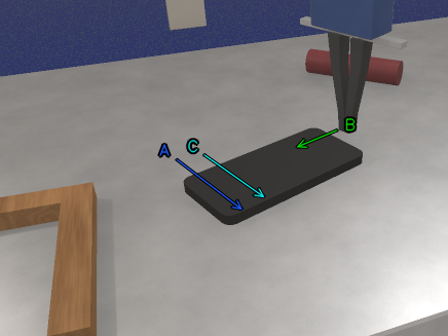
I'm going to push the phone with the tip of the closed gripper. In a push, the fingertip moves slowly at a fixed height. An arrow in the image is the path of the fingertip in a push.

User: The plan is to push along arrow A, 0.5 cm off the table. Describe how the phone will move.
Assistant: It slides, and turns counterclockwise by about 40° (seen from above).
